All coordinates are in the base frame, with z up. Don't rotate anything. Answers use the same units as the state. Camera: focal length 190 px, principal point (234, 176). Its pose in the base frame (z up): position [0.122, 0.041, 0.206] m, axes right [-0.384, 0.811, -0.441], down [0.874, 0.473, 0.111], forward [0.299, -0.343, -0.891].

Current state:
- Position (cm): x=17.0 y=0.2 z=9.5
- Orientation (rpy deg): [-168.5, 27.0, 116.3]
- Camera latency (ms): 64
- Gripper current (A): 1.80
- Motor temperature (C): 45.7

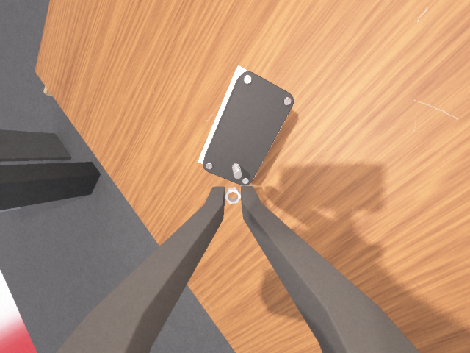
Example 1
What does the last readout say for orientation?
[-168.5, 27.0, 116.3]

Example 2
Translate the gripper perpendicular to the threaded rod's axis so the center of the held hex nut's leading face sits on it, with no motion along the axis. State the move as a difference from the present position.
x=-1.2 y=0.0 z=0.1

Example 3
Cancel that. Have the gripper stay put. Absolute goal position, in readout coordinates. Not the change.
x=17.0 y=0.2 z=9.5
